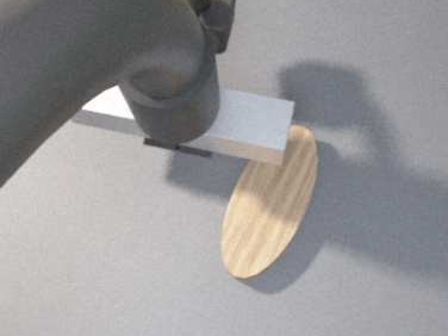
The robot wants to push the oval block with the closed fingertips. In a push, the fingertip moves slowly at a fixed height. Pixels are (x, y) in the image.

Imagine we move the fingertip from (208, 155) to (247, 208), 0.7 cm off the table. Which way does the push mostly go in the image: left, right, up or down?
down

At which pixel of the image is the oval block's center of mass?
(269, 204)

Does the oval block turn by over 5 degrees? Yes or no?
Yes
